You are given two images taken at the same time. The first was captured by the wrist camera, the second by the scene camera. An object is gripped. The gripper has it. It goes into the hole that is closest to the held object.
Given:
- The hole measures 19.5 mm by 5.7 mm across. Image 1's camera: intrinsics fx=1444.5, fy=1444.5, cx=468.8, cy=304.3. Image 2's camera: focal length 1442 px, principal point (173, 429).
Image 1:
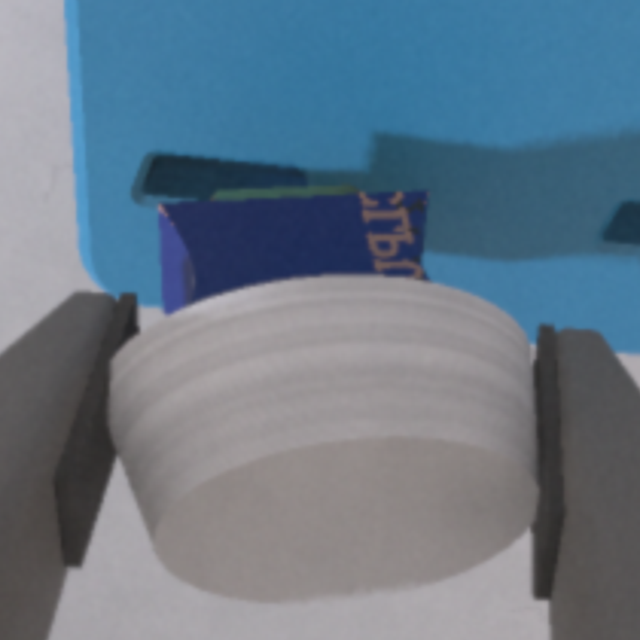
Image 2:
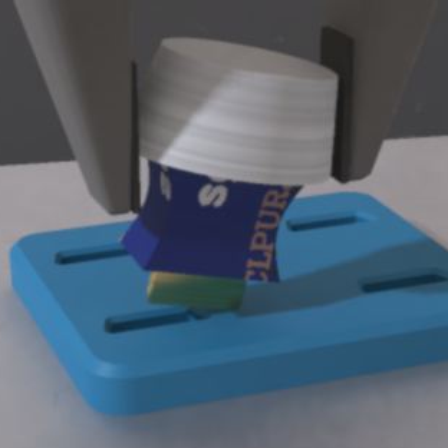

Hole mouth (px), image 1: (227, 186)
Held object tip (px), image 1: (285, 206)
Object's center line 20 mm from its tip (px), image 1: (310, 323)
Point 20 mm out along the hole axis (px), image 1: (196, 291)
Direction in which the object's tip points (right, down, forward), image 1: [-0.22, -0.63, 0.74]
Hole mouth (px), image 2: (155, 318)
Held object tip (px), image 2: (189, 301)
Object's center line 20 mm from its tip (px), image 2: (214, 202)
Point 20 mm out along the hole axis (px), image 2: (152, 217)
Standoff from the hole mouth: 0.0024 m
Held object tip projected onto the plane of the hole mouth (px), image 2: (189, 313)
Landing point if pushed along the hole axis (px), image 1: (287, 194)
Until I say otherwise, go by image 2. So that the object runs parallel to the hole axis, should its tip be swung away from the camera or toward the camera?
Away
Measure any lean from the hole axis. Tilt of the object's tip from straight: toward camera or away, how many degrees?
Toward, 2°
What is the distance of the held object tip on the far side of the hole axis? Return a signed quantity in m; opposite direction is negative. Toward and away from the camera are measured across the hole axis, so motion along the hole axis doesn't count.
0.0019
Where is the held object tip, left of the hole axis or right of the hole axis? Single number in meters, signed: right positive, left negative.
0.0065
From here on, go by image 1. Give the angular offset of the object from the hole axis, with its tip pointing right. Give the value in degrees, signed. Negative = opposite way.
-14
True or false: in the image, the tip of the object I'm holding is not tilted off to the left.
False
